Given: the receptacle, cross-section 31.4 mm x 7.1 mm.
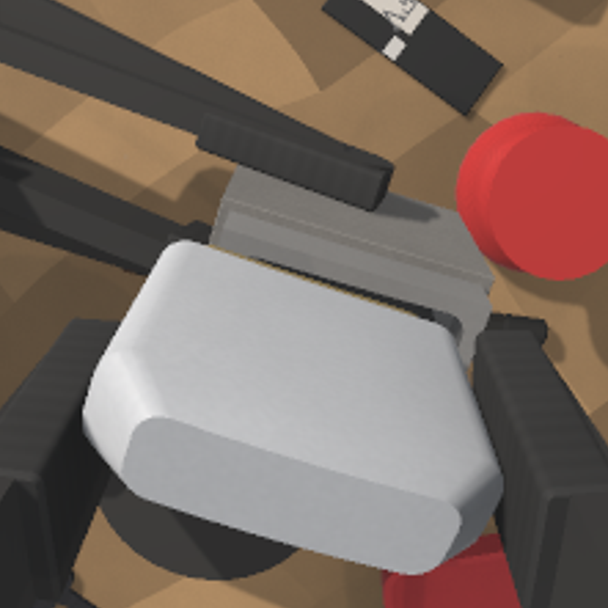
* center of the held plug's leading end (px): (304,301)
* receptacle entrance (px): (346,310)
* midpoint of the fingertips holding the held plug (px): (300,382)
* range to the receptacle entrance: 11.0 cm
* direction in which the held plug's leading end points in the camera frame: [-0.01, -0.15, 0.99]
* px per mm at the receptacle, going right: 7.8
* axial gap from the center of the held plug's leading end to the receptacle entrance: 2.5 mm
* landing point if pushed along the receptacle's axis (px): (304,294)
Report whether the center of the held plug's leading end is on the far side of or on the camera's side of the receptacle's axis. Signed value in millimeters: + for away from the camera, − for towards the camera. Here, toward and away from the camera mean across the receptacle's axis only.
-2.3
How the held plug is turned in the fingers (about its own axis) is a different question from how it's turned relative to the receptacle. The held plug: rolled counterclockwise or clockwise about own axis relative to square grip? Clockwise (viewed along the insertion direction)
clockwise
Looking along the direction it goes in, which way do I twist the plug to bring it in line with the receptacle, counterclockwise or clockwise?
Twist it 2° counterclockwise.
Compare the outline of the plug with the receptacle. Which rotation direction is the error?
Clockwise
